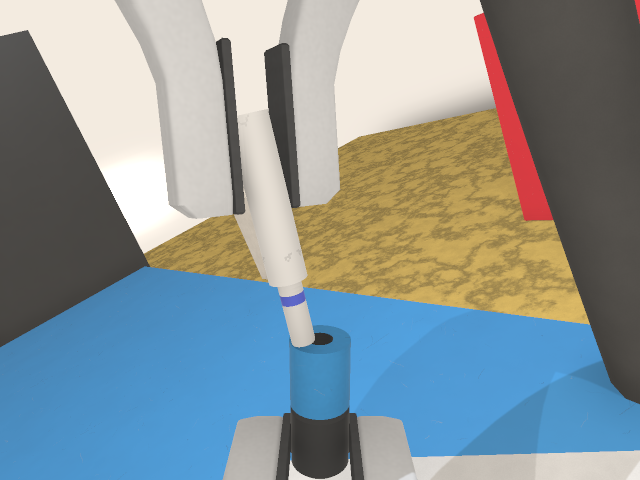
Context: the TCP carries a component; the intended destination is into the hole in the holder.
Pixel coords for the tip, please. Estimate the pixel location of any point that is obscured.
(303, 341)
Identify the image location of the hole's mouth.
(320, 338)
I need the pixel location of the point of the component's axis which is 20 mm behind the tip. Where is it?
(273, 221)
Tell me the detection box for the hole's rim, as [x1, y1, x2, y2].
[306, 332, 333, 345]
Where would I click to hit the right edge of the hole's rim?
(333, 338)
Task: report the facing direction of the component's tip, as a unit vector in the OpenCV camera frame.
[0.22, 0.94, 0.25]
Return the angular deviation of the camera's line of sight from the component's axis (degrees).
65°
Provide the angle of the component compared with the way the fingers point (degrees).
11°
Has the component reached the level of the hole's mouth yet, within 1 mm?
Yes
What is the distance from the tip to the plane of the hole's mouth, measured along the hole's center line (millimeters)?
0.5 mm
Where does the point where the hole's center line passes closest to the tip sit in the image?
(320, 336)
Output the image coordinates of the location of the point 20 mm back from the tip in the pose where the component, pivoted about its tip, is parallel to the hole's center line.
(302, 219)
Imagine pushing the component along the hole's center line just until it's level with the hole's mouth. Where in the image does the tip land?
(303, 344)
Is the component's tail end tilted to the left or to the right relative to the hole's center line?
Left
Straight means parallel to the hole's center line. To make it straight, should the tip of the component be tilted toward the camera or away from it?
The tip should be tilted 2° away from the camera.
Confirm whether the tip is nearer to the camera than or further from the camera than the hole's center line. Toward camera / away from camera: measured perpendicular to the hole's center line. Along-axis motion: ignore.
Nearer
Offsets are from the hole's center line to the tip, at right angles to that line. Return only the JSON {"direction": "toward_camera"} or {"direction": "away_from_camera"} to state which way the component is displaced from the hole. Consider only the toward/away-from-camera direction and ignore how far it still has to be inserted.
{"direction": "toward_camera"}
